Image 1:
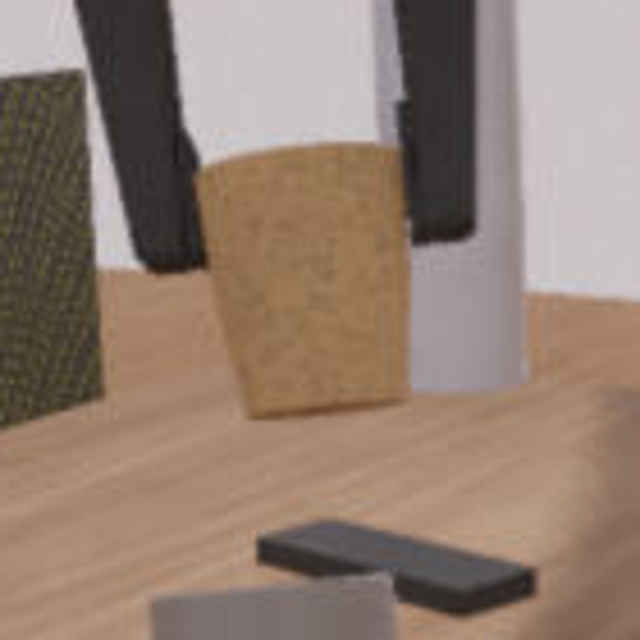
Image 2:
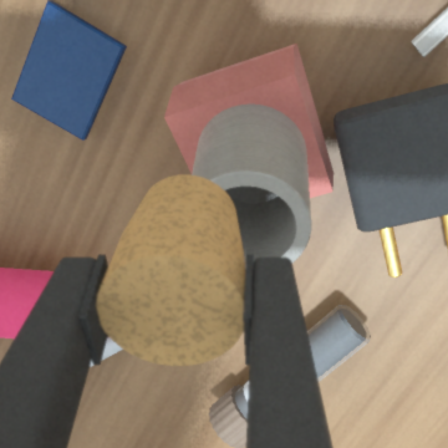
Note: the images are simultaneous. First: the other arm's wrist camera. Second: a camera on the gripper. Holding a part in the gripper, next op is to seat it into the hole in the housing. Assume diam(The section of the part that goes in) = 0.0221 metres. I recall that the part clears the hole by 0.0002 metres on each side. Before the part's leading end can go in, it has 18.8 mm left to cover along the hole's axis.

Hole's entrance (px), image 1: (269, 584)
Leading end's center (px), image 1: (327, 409)
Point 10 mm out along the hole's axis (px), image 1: (261, 501)
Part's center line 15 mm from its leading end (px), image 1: (311, 277)
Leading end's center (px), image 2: (189, 216)
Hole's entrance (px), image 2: (247, 228)
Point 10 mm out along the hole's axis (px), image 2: (245, 255)
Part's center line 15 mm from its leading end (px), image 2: (180, 264)
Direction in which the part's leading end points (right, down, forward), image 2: [-0.01, -0.65, 0.76]
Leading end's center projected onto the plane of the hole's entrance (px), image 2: (198, 166)
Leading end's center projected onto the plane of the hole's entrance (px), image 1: (344, 577)

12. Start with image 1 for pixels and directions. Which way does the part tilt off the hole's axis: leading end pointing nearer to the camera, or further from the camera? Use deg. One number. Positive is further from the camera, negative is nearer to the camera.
0

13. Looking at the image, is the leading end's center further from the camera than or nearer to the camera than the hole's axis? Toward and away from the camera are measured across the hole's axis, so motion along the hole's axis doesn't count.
Nearer
